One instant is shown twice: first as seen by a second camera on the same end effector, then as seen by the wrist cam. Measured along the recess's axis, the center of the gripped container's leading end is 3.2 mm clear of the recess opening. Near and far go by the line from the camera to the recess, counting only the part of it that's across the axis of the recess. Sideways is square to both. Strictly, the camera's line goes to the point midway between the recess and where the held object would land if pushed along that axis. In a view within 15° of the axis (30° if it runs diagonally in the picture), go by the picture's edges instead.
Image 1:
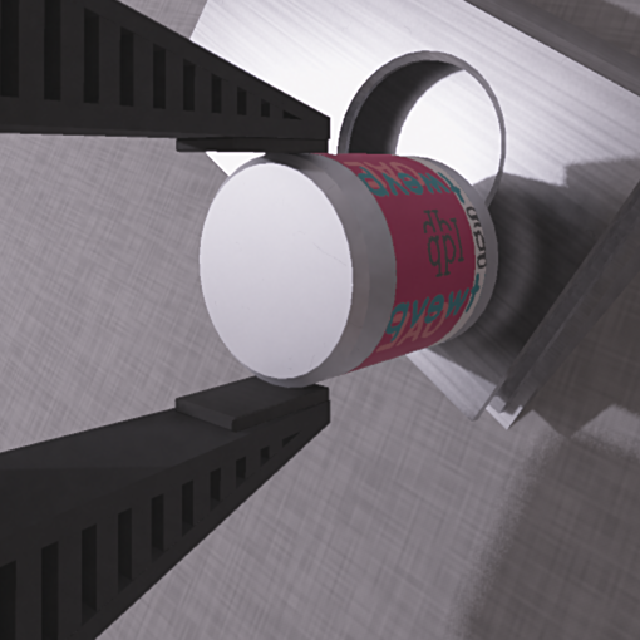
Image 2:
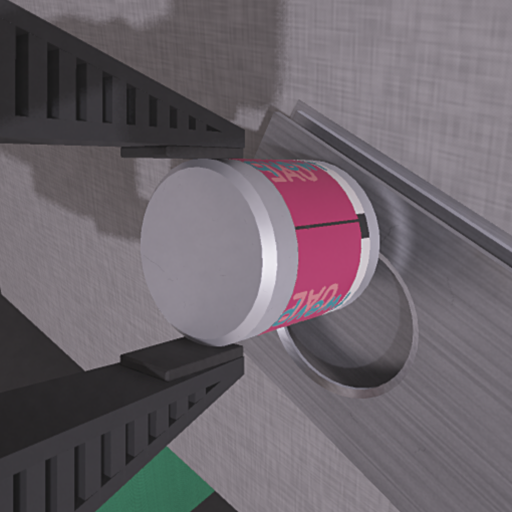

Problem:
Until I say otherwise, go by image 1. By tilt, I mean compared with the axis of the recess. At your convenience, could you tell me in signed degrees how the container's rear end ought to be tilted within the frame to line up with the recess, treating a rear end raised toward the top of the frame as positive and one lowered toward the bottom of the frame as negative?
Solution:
+5°

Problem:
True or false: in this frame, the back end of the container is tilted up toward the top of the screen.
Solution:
False

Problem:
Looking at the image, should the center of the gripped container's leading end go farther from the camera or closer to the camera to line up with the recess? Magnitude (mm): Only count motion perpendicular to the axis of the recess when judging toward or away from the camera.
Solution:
Farther, 6 mm

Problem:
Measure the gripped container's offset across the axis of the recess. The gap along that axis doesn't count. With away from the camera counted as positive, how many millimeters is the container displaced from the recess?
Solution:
-6 mm

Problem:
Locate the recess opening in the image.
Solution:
(413, 149)

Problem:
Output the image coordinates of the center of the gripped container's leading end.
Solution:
(416, 248)

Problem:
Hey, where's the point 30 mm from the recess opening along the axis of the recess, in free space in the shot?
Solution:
(332, 133)

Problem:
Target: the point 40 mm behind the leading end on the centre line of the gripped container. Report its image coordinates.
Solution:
(297, 265)

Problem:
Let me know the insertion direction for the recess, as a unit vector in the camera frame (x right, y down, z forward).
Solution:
[0.68, 0.10, 0.73]

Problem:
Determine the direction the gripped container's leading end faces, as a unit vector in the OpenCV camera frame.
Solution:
[0.68, 0.01, 0.73]

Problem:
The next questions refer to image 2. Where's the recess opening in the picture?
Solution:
(337, 314)

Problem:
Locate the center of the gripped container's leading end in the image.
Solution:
(314, 235)

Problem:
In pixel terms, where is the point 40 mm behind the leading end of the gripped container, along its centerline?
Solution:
(218, 248)

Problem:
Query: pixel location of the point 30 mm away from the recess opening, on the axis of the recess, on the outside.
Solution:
(274, 347)

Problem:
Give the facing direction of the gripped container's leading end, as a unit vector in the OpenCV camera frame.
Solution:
[0.68, 0.01, 0.73]

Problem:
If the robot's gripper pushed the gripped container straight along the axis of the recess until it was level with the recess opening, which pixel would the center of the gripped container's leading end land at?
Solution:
(320, 233)

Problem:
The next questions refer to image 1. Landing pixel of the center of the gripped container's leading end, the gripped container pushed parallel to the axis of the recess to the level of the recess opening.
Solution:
(424, 248)
